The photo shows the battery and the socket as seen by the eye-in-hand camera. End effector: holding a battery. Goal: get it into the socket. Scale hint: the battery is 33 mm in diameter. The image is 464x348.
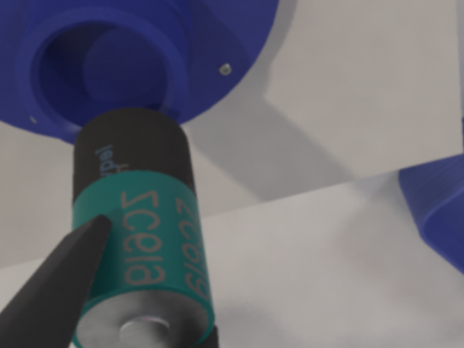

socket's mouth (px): [103, 84]
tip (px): [132, 150]
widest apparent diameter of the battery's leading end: 115 px
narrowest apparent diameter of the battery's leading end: 83 px
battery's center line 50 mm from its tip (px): [141, 290]
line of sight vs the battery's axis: 42 deg
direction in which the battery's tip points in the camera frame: [-0.20, -0.70, 0.68]
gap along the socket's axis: 5 mm
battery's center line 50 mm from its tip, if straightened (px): [123, 277]
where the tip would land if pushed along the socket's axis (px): [133, 139]
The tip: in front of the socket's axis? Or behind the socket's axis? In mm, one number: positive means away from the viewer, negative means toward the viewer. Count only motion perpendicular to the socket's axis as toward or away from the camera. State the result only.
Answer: 18
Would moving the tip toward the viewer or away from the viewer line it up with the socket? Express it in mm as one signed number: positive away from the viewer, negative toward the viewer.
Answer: -18
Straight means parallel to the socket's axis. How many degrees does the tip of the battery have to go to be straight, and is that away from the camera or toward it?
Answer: 5°, away from the camera
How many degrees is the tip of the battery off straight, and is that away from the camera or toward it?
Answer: 5°, toward the camera
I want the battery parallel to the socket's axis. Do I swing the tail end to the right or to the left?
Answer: left
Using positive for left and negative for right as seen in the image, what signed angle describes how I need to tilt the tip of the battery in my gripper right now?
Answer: -5°
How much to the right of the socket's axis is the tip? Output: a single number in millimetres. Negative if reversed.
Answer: 10
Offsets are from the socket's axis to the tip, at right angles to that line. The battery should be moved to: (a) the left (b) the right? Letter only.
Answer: a
